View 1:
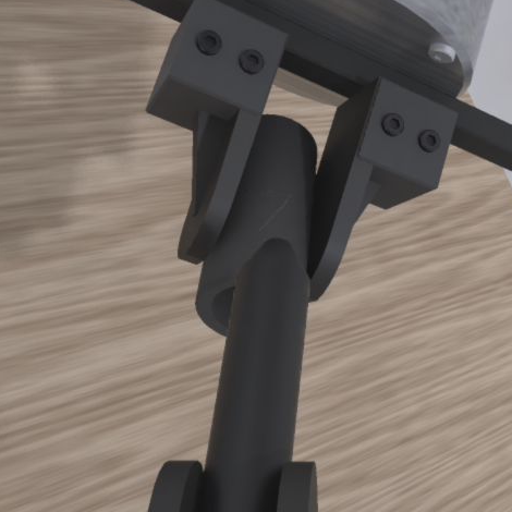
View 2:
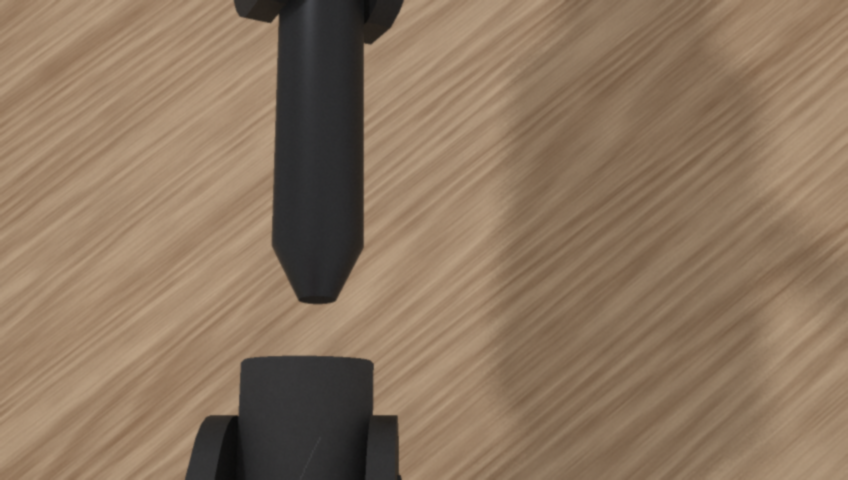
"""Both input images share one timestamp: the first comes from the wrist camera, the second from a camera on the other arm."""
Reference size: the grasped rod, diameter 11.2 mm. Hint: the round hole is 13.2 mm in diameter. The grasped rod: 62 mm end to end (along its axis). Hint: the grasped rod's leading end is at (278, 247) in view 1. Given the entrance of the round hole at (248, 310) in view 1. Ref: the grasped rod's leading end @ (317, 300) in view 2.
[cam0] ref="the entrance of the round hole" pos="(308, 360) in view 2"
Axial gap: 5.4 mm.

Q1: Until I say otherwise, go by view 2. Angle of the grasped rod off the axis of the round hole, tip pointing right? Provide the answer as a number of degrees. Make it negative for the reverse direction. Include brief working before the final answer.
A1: Tip at (317, 300)
30 mm back along its center line: (320, 72)
If it were straight, that would be at (323, 64)
The difference has a component of 2.5 px left
At about 7.9 px/mm, that's 2.5 / 7.9 = 0.3 mm
Its back end leans asin(0.3 / 30) = 1° that way, so its tip points right
Answer: 1

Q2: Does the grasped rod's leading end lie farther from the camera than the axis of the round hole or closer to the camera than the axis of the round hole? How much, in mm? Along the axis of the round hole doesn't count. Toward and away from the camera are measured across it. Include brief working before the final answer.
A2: View 2: tip at (317, 300), round hole at (308, 360)
View 1: tip at (278, 247), round hole at (248, 310)
Let g be the gap along the axis, d the offset away from view 2's camera, and s the offset to the right in view 2
s ≈ 1.0 mm
In view 2 it looks 7.1 mm out along the axis: 1.0 g - 0.07 d = 7.1
In view 1 it looks -10.3 mm out along the axis: 0.77 g + 0.63 d - 0.11 s = -10.3
Solving: g = 5.5 mm, d = -22.9 mm
Answer: 22.9 mm closer

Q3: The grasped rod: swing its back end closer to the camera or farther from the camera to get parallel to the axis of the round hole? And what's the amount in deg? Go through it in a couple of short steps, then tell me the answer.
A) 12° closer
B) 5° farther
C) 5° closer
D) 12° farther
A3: Tip at (317, 300)
30 mm back along its center line: (320, 72)
If it were straight, that would be at (323, 64)
The difference has a component of 7.7 px farther from the camera
At about 3.16 px/mm, that's 7.7 / 3.16 = 2.4 mm
Its back end leans asin(2.4 / 30) = 5° that way, so its tip points closer to the camera
Answer: C

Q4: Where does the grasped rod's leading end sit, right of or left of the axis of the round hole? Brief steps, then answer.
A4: Tip at (317, 300), round hole at (308, 360)
Gap along the axis ≈ 5.4 mm
Pushed straight in, it lands at (316, 346)
Its miss has a component of 7.6 px right
Scale that way ≈ 7.74 px/mm
Offset = 7.6 / 7.74 = 1.0 mm
Answer: Right

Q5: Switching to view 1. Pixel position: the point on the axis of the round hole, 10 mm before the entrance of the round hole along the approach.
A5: (242, 355)

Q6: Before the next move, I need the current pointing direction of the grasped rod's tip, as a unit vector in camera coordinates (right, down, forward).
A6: [0.02, -0.77, 0.64]

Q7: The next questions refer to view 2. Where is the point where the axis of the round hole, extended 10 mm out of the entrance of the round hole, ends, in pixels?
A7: (309, 291)

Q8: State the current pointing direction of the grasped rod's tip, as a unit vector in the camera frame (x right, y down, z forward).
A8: [0.02, 0.96, -0.29]

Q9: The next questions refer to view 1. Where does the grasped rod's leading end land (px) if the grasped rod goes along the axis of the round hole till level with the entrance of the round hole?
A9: (281, 222)
